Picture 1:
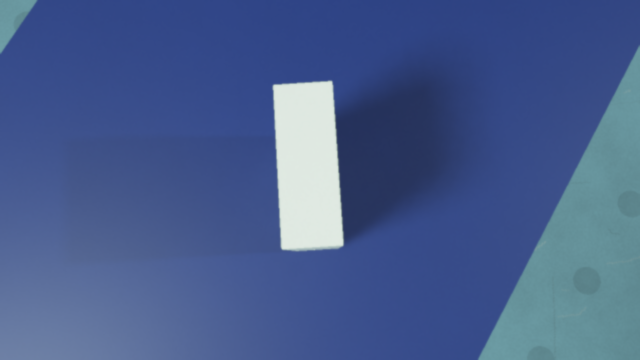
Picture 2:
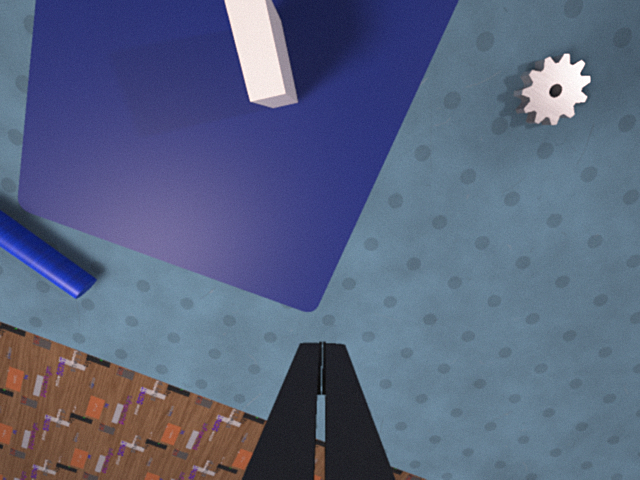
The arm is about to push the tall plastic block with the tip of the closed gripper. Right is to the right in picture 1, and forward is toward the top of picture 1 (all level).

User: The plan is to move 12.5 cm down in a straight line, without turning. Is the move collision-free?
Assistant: Yes
